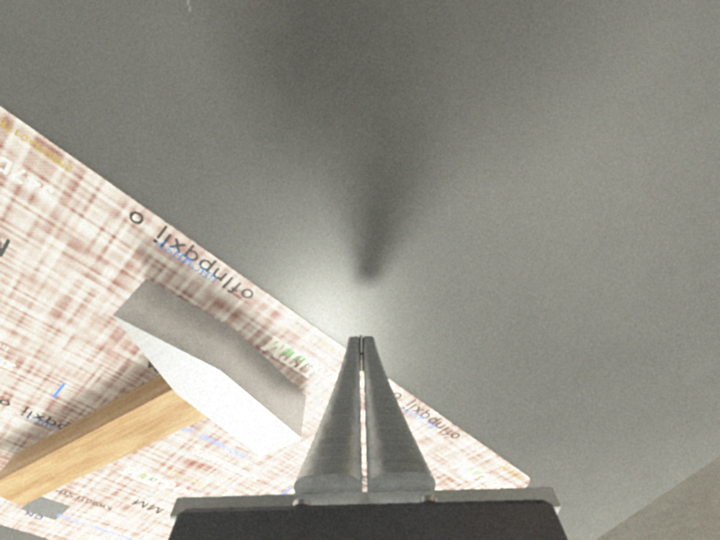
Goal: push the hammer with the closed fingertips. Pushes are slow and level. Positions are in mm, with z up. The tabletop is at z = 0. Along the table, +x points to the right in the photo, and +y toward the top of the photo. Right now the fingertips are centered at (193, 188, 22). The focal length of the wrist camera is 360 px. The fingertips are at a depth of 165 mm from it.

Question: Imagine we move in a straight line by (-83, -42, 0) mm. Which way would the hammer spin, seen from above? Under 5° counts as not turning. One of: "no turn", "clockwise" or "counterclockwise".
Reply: no turn
